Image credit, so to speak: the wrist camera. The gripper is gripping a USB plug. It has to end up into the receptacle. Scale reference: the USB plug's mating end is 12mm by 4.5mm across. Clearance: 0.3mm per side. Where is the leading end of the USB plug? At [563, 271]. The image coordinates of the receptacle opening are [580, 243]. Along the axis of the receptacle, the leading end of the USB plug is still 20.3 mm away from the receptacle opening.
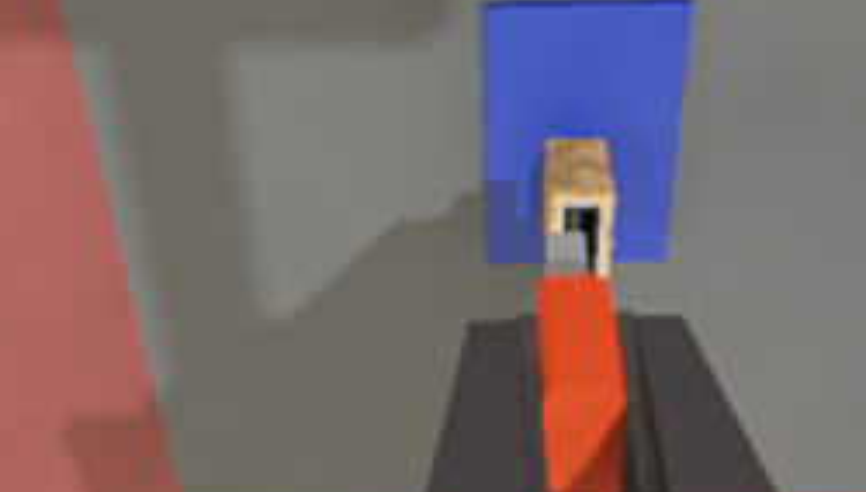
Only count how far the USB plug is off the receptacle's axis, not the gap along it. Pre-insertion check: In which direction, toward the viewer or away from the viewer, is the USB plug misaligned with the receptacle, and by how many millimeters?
Toward the viewer, 11.4 mm

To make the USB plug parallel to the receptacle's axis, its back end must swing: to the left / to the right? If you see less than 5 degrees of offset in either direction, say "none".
none

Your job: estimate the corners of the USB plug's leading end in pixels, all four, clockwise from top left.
[545, 231], [583, 229], [581, 309], [544, 310]

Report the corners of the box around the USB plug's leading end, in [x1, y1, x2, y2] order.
[544, 229, 583, 310]

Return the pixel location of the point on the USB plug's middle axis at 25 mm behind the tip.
[579, 415]

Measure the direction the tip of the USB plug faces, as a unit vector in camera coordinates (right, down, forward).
[0.00, -0.66, 0.75]

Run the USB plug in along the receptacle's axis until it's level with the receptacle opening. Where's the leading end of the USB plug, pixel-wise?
[553, 177]

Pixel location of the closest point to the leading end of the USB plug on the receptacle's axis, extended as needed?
[592, 339]
